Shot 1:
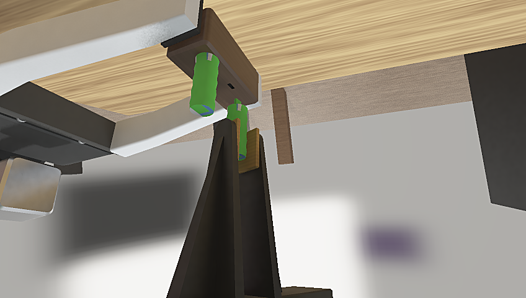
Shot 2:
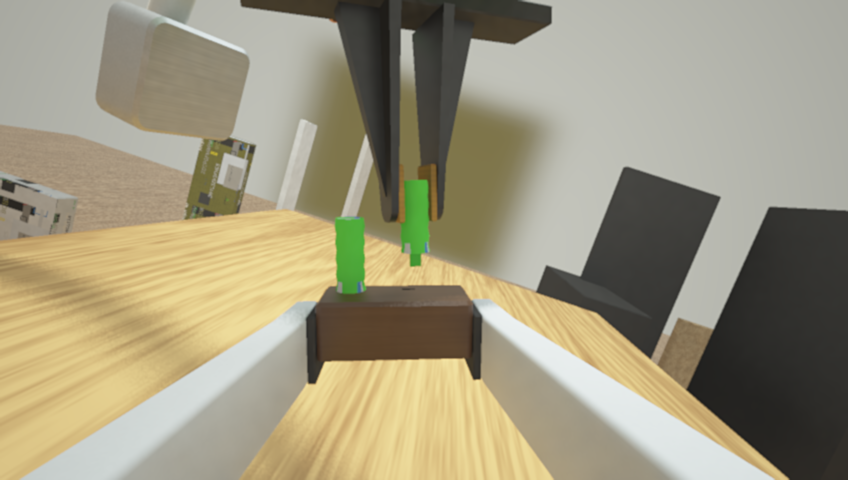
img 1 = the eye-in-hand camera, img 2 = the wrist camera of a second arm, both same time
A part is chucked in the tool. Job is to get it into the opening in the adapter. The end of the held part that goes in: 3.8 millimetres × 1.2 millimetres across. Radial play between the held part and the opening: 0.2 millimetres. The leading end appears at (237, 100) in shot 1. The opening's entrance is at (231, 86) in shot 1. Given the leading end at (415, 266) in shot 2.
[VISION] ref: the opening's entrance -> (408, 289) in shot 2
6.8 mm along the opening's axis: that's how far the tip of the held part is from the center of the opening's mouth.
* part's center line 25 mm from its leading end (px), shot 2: (413, 187)
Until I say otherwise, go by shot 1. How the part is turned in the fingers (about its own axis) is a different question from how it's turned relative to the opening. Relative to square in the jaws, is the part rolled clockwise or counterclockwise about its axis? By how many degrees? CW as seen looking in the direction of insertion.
Can't tell exactly from this view: probably between 30° clockwise and 1° clockwise. A closer look or another angle would help.
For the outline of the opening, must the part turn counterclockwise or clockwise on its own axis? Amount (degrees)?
Unclear from this view: probably between 14° clockwise and 14° counterclockwise. A closer look or another angle would help.
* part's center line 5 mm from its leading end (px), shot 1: (237, 109)
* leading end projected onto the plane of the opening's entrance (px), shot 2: (415, 286)
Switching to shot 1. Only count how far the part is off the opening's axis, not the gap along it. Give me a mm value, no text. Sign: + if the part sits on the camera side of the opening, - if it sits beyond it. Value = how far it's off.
-1
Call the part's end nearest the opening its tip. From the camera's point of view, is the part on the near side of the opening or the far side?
The far side.
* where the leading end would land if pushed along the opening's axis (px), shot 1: (238, 87)
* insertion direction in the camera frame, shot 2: [-0.01, 0.99, 0.15]
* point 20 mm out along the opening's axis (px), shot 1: (228, 125)
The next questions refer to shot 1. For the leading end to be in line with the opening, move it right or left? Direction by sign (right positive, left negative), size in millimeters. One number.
-3
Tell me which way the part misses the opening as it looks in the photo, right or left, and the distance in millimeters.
Right, 3 millimeters
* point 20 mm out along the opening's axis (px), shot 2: (408, 226)
